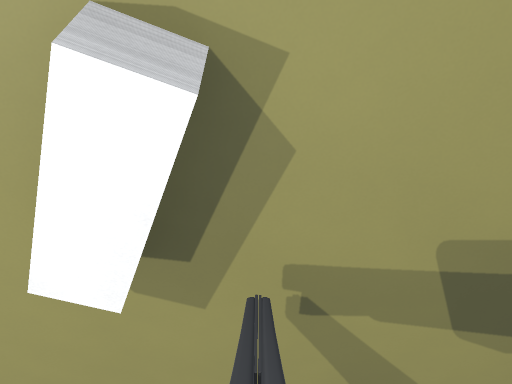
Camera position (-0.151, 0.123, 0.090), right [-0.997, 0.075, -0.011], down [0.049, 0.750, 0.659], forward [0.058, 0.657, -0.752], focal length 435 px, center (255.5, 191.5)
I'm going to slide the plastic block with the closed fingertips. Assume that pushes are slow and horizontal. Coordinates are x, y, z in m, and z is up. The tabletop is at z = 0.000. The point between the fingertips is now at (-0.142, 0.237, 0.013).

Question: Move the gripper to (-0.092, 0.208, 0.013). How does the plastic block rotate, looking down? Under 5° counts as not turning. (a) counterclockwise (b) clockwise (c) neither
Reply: b
